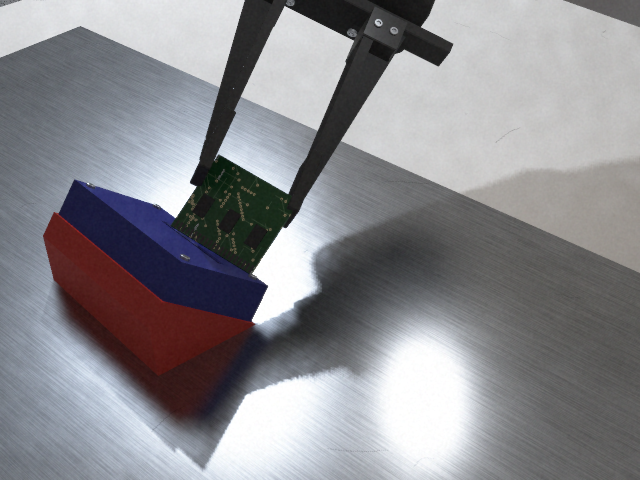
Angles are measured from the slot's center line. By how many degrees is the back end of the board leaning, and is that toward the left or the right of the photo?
8°, toward the right.
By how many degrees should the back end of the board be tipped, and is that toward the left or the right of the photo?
8°, toward the left.
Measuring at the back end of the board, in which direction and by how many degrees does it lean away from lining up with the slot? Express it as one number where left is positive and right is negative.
-8°
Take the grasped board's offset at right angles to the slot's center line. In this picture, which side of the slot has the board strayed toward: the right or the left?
It has strayed toward the right.
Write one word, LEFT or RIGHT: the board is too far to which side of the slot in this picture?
RIGHT
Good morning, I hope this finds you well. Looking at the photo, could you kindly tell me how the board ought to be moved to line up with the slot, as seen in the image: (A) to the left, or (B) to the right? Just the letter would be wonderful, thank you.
A
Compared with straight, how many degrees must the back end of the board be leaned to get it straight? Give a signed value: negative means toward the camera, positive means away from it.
-15°
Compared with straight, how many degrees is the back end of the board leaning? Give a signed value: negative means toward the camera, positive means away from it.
+15°
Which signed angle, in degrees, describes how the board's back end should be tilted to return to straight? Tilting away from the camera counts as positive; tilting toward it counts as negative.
-15°
